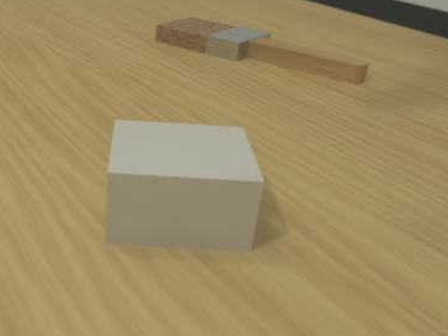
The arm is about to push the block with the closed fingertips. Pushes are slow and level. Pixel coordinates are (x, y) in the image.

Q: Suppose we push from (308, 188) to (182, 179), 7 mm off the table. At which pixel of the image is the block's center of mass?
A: (178, 181)

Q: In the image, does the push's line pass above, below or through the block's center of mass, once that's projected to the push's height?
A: Above it

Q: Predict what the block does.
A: It slides, and turns counterclockwise by about 30° (seen from above).
